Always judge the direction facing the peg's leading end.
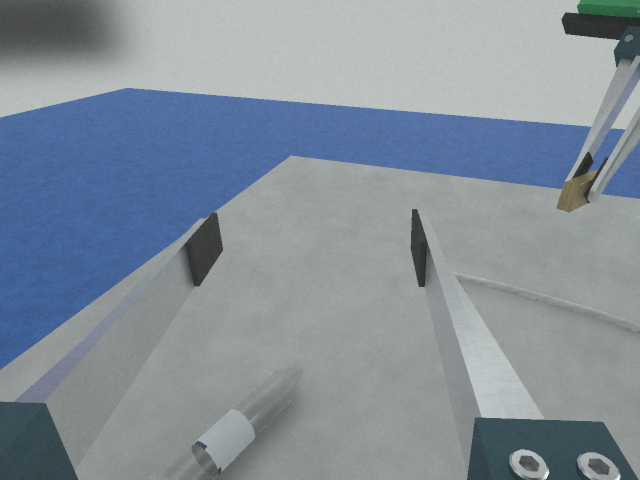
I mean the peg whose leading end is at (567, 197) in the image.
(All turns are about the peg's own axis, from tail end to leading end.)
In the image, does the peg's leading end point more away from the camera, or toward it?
toward
